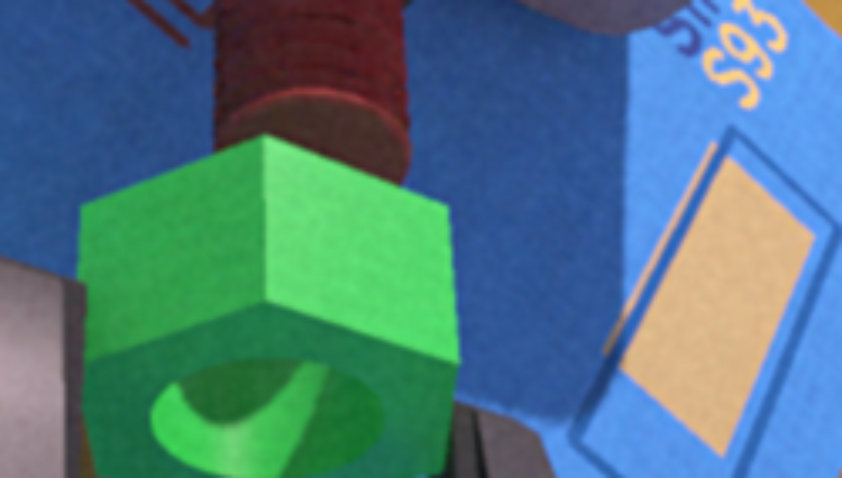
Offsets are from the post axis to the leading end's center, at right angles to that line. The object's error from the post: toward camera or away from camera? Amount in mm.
Toward camera, 0.9 mm.
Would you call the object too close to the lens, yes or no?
Yes
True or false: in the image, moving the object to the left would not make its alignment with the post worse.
False
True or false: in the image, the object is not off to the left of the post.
False
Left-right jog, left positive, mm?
-3.5 mm
